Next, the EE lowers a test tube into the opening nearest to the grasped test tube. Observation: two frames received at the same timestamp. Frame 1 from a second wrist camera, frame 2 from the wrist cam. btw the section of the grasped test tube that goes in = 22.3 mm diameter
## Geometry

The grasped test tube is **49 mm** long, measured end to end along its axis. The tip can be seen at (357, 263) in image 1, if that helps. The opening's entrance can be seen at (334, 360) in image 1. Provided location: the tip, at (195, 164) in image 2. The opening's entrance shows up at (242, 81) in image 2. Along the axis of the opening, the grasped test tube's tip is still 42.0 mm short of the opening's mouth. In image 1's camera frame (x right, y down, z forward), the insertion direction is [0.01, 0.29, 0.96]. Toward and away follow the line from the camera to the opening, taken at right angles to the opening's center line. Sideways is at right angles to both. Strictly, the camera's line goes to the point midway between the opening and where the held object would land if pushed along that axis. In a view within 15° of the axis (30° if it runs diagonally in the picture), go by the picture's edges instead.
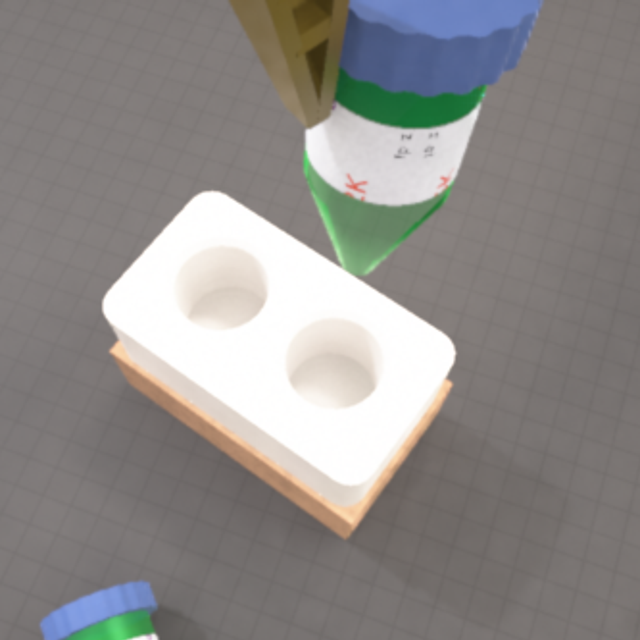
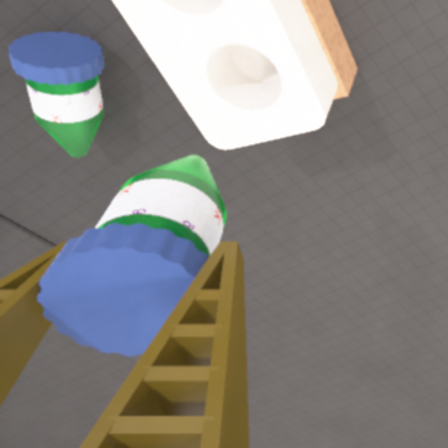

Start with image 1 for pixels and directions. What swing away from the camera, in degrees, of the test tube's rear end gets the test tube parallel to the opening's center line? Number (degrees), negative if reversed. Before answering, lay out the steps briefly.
Tip at (357, 263)
30 mm back along its center line: (391, 110)
If it were straight, that would be at (374, 138)
The difference has a component of 32.5 px farther from the camera
At about 6.08 px/mm, that's 32.5 / 6.08 = 5.3 mm
Its rear end leans asin(5.3 / 30) = 10° that way, so its tip points closer to the camera
Answer: -10
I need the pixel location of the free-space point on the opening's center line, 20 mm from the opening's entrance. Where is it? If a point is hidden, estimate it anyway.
(338, 319)
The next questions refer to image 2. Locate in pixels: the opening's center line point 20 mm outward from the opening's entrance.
(219, 113)
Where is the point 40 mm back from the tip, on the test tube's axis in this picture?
(144, 271)
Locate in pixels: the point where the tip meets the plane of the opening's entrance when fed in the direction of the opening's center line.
(247, 86)
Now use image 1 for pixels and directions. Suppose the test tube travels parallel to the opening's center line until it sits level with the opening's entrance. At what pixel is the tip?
(343, 363)
